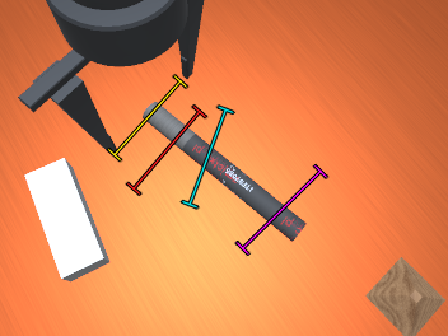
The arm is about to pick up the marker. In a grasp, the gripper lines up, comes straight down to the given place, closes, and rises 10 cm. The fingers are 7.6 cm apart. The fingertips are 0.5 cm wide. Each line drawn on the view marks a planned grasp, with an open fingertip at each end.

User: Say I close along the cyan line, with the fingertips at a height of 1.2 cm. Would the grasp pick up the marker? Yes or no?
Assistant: No
